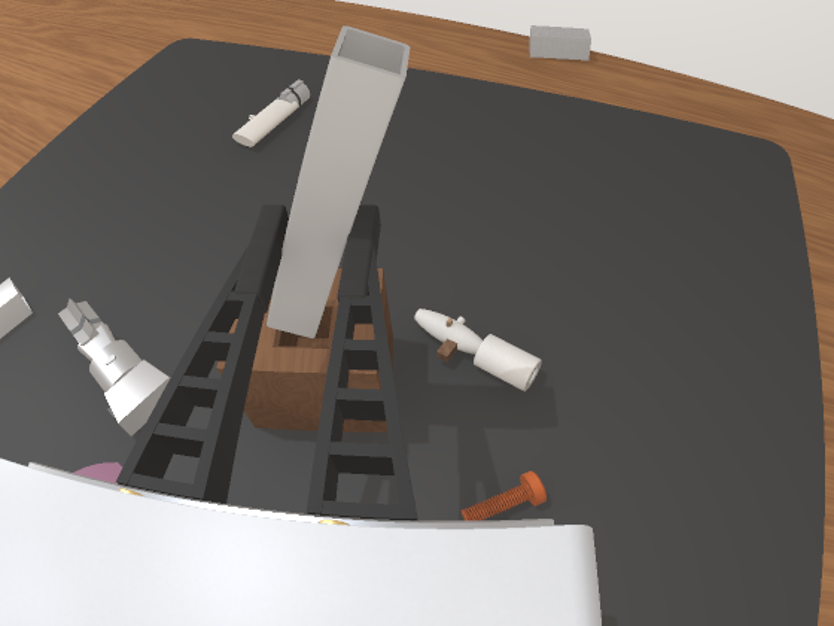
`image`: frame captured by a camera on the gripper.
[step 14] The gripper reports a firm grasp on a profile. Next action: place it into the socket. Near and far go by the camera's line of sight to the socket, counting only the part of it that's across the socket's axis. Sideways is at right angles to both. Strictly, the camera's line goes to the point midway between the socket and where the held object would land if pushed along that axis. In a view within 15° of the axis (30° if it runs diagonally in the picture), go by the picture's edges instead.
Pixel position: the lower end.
[294, 312]
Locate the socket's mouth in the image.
[305, 323]
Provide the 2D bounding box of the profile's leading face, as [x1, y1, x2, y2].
[265, 287, 322, 338]
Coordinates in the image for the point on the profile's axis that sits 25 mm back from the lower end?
[308, 261]
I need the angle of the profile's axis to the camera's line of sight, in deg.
36°
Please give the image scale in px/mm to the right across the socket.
3.2
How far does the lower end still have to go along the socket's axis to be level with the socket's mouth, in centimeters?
0.51 cm
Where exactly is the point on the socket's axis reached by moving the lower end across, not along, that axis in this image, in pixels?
[301, 313]
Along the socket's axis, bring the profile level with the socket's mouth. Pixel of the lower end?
[298, 322]
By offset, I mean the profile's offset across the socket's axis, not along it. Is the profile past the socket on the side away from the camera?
Yes
